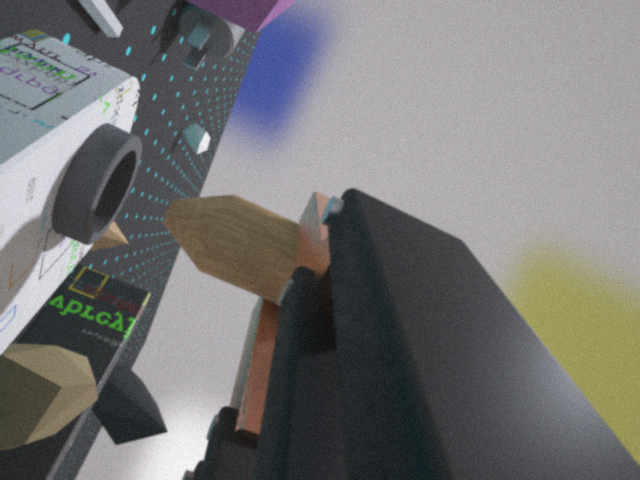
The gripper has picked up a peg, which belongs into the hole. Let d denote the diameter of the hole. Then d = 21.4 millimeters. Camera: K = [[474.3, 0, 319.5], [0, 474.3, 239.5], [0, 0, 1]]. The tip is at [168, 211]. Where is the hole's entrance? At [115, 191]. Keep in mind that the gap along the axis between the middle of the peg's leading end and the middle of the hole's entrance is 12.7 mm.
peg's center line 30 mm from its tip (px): [281, 261]
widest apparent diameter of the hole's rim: 91 px
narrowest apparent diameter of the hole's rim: 22 px
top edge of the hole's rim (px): [135, 150]
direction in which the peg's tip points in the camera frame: [-0.89, -0.41, -0.19]
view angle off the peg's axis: 83°
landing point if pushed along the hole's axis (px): [117, 188]
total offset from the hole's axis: 0.9 mm
